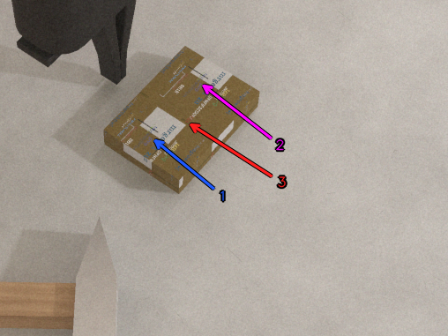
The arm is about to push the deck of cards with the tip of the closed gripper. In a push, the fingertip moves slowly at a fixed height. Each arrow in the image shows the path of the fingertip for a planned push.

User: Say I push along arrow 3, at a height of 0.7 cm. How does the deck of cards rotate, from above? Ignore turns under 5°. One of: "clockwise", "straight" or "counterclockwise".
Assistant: straight
